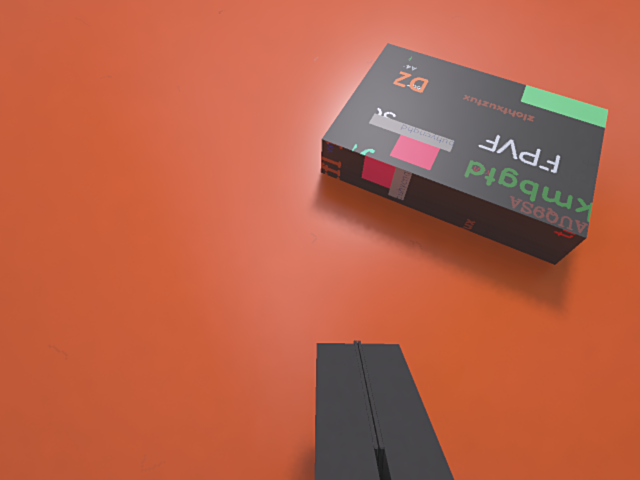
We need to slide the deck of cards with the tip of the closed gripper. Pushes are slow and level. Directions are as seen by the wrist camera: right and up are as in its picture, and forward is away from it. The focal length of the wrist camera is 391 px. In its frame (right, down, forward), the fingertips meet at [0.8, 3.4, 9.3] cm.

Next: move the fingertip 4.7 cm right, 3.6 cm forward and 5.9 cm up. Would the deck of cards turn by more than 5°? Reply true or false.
true

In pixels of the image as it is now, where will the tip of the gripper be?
[488, 166]

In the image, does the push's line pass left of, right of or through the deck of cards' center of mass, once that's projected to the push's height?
Right of it
